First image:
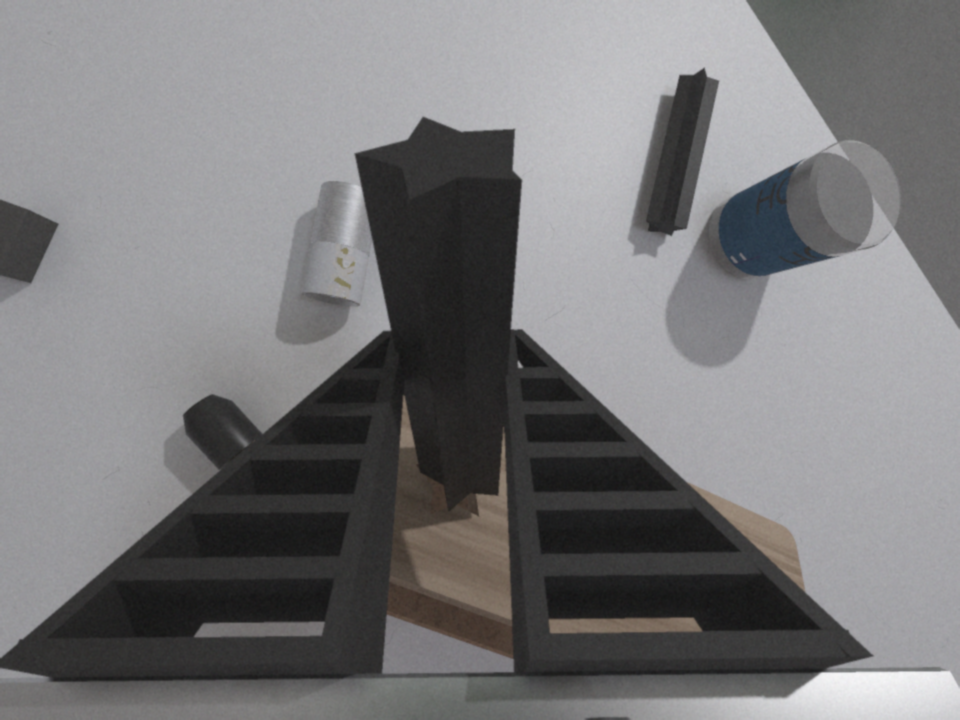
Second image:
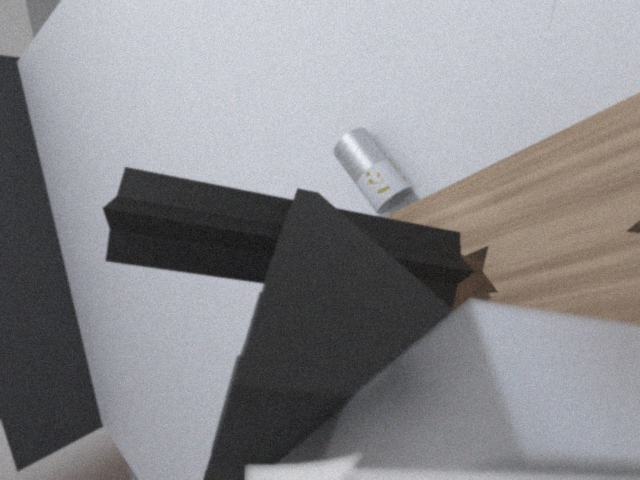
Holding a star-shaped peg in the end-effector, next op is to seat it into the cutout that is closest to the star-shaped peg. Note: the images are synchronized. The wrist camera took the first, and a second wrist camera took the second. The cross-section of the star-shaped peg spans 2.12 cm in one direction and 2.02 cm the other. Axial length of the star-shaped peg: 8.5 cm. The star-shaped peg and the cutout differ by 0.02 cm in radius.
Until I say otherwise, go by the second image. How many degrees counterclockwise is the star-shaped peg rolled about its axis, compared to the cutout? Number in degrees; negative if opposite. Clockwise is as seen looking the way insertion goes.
13.8
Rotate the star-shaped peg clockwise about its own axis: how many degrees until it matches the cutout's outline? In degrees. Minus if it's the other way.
13.8
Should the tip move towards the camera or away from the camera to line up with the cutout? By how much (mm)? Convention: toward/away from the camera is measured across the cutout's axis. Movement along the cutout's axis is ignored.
0.0 mm
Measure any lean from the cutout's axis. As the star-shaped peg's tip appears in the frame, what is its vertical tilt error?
Tip tilted up
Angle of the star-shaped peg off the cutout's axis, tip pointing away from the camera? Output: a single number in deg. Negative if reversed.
-19.0
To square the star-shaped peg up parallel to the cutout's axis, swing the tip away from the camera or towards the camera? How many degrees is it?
19.0° away
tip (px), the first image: [462, 472]
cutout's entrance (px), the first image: [454, 480]
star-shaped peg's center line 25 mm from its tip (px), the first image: [460, 419]
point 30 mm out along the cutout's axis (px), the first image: [501, 437]
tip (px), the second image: [448, 270]
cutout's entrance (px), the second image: [461, 276]
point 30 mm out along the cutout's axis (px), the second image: [393, 244]
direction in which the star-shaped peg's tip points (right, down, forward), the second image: [0.96, 0.17, 0.21]
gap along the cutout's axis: 6.5 mm
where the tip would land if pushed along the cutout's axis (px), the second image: [461, 276]
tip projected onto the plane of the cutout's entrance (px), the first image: [454, 480]
